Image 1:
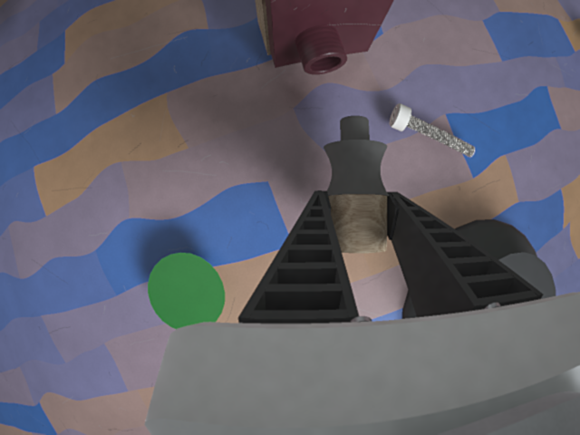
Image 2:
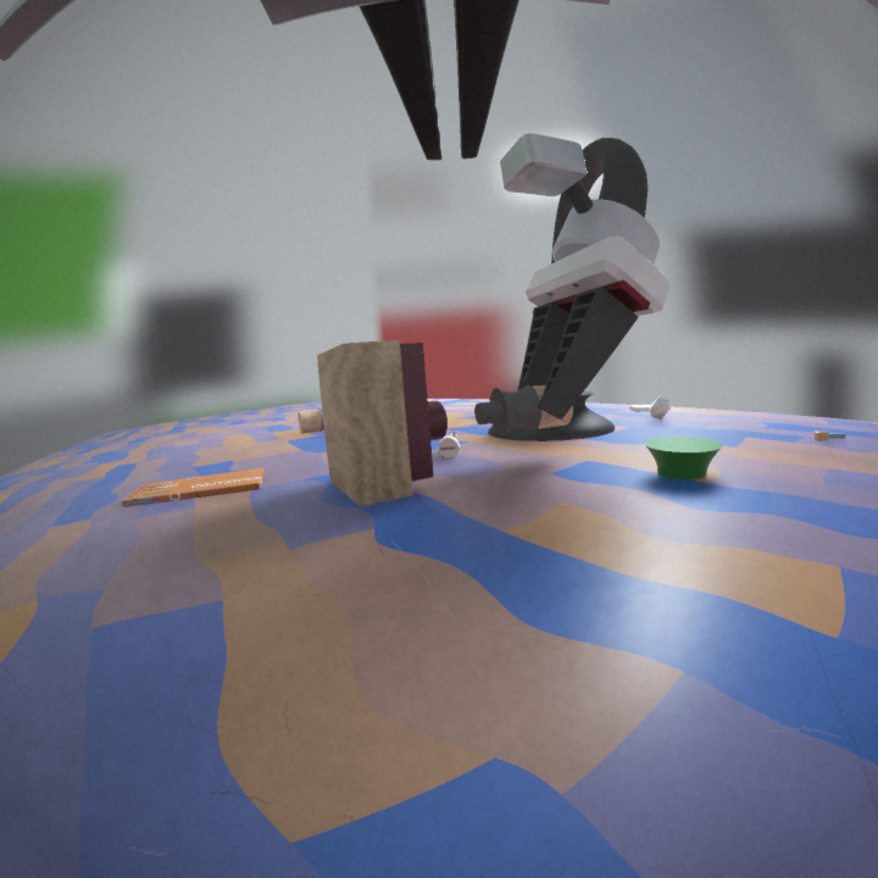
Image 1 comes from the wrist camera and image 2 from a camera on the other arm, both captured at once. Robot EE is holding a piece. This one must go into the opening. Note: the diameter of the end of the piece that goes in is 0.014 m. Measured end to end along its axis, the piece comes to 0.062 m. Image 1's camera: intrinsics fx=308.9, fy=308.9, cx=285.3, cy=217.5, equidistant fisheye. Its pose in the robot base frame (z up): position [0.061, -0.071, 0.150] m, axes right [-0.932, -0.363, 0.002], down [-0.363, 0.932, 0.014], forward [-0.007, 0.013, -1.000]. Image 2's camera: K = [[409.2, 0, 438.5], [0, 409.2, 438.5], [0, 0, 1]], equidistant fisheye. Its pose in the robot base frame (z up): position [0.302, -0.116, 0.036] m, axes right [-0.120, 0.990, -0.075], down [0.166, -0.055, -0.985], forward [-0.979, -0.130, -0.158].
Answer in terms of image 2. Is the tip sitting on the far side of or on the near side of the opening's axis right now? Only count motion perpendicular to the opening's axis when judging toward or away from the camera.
far side

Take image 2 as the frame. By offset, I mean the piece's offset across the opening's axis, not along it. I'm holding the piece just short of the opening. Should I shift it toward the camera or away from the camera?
I should shift it toward the camera.

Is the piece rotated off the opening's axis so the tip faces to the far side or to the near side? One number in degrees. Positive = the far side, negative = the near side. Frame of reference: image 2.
14

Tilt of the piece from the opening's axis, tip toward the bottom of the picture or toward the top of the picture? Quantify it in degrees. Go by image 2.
1° up

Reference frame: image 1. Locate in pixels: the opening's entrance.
[325, 64]

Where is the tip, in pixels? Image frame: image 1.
[354, 119]

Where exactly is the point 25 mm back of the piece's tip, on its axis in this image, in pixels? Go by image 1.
[356, 170]

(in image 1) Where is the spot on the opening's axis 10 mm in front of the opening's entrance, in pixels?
[331, 82]

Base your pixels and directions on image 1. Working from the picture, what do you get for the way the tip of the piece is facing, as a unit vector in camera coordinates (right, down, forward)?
[0.00, -1.00, 0.00]

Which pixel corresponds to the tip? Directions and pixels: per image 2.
[478, 413]

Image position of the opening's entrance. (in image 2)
[438, 419]

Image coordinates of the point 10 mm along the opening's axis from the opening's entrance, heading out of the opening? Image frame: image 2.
[453, 417]

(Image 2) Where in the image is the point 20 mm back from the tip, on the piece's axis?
[507, 410]

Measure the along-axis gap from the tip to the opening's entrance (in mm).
31.4

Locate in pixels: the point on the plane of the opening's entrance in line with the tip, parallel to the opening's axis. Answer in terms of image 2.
[434, 419]

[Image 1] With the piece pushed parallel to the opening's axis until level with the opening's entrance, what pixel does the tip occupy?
[335, 63]

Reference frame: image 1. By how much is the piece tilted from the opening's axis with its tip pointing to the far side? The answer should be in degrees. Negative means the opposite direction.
5

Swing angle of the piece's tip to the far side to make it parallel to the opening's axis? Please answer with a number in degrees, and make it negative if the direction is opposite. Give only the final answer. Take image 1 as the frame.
-5
